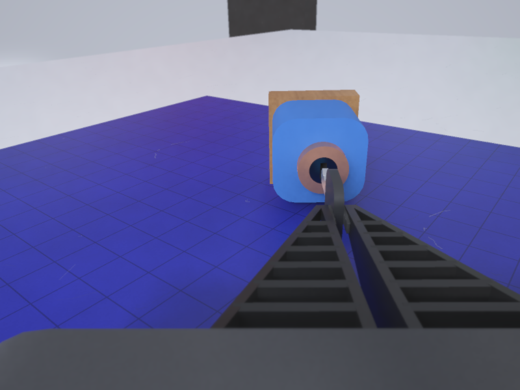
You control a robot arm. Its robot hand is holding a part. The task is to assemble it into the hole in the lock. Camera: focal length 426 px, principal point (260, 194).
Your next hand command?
It's lined up and straight, so slide it straight in.
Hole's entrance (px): (323, 170)
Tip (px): (324, 173)
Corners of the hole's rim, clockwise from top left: (320, 162), (327, 162), (326, 178), (319, 178)
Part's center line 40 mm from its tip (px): (336, 214)
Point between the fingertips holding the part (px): (335, 209)
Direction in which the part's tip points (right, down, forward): [0.02, -0.43, 0.90]
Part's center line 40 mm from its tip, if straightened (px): (335, 214)
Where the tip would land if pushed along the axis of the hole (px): (323, 170)
